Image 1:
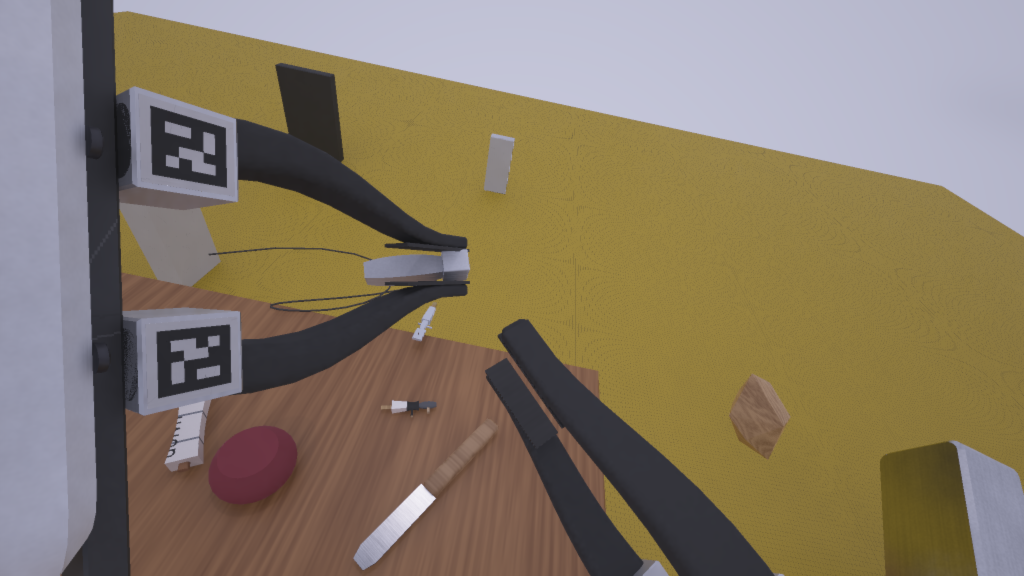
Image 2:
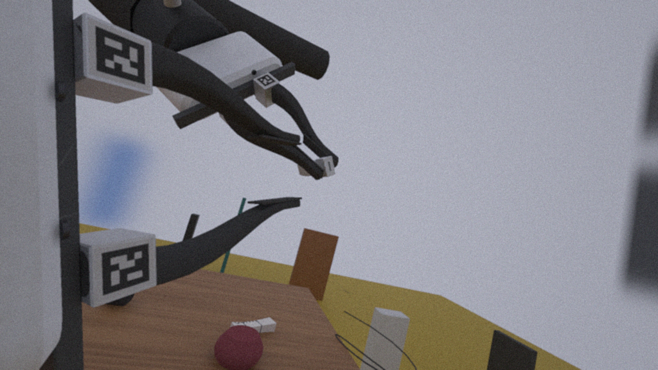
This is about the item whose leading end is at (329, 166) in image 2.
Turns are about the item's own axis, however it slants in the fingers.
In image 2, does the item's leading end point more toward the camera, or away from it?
Toward
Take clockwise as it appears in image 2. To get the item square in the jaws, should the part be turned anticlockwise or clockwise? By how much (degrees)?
Anticlockwise, 18 degrees
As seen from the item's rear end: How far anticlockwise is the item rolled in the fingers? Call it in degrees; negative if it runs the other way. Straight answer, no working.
18
